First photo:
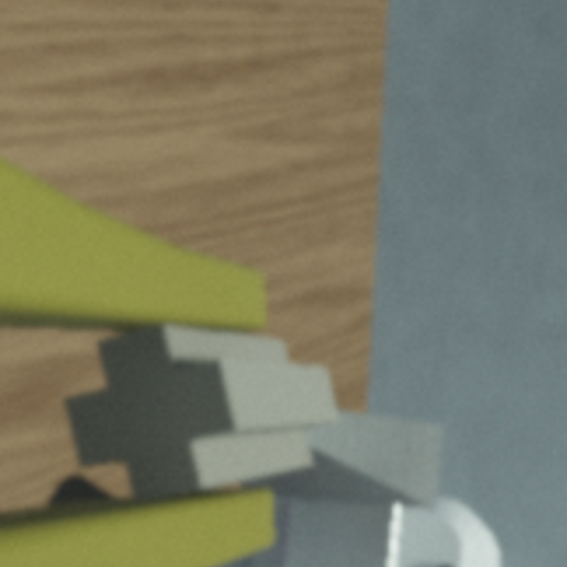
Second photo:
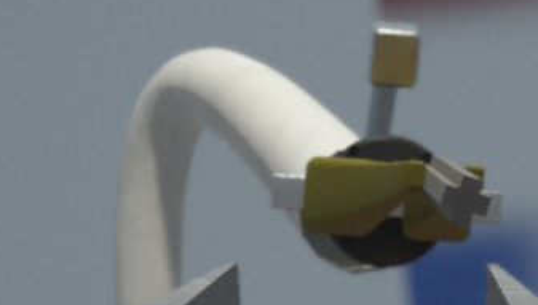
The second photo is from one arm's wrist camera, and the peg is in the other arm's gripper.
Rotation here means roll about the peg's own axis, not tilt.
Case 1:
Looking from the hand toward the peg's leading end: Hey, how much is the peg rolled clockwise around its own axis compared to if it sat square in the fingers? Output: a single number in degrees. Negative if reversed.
-11
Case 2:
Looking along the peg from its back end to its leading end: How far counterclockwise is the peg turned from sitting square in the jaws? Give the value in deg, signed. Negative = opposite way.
+11
